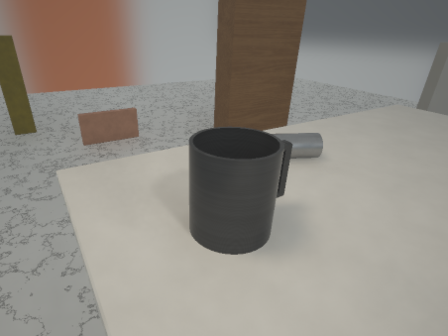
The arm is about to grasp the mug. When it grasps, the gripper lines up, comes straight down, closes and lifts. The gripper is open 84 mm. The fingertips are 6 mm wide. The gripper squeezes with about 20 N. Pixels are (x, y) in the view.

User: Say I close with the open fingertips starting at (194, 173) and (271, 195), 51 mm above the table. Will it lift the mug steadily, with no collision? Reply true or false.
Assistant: false
